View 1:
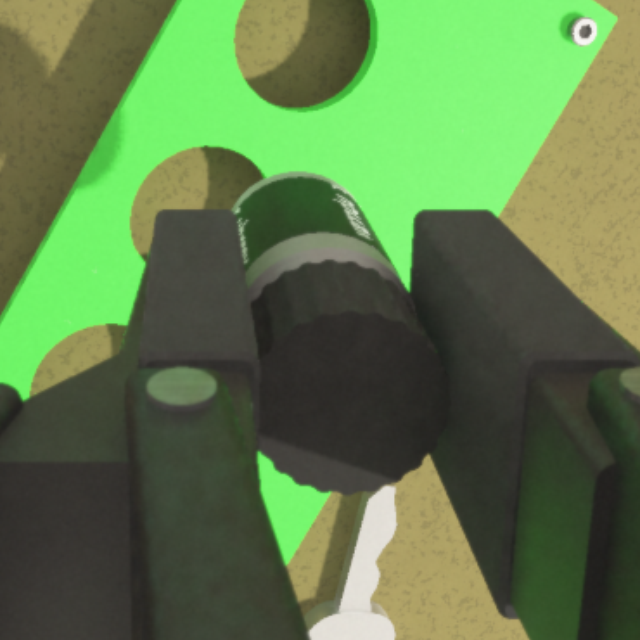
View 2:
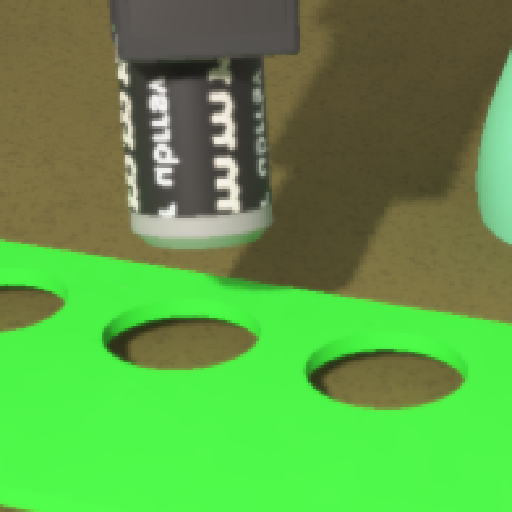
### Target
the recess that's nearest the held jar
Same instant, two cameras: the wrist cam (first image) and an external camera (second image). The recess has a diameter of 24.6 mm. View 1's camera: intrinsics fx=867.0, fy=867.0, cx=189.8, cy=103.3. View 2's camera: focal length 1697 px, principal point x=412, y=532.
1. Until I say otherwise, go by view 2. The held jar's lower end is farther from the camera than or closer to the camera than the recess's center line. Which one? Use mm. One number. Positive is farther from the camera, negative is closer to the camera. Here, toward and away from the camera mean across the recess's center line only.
-8.4

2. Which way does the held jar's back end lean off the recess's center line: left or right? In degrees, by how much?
1° left

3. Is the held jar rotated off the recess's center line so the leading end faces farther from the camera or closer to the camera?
Closer

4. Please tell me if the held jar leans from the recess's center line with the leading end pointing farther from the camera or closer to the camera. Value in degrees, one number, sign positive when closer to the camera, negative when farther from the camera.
13

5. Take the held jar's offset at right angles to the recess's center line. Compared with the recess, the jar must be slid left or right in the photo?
Left

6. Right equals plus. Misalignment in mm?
4.1 mm
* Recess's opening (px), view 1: x=203, y=218
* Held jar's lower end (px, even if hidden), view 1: x=294, y=234
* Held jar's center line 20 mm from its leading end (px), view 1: x=313, y=294
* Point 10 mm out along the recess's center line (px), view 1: x=219, y=240
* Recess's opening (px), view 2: x=181, y=333
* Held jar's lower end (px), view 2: x=203, y=238
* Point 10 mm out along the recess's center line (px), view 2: x=177, y=273
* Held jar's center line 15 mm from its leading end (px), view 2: x=195, y=132
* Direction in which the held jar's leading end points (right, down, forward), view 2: [0.03, 0.94, 0.35]
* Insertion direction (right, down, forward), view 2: [-0.01, 0.84, 0.55]
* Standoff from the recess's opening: 19.2 mm
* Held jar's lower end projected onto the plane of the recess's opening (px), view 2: x=210, y=356
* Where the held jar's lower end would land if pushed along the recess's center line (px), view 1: x=254, y=193

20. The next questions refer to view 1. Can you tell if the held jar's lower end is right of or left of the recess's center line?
Right

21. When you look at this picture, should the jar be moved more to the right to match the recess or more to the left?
left
